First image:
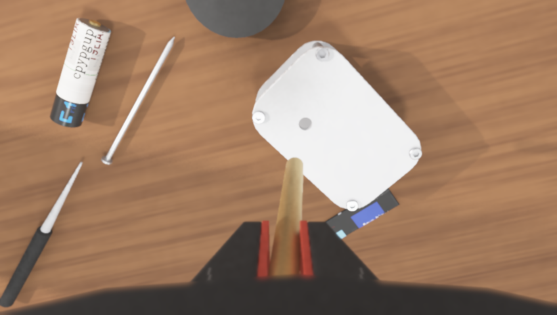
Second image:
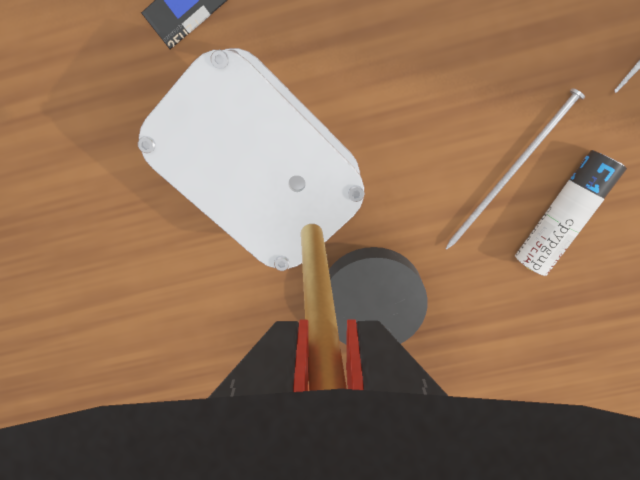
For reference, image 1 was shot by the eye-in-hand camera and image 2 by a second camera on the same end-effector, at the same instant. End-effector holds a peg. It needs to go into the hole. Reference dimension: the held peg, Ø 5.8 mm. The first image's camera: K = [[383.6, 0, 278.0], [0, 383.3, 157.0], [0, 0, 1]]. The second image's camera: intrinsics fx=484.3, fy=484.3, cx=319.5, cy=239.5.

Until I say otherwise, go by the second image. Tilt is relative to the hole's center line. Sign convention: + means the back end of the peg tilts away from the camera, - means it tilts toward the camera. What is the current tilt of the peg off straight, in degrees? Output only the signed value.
+3

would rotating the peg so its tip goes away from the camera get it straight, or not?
yes

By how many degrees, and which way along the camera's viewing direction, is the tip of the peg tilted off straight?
3° toward the camera

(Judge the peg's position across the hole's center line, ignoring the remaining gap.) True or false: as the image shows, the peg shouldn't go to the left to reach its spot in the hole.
False

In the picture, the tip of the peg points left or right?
left
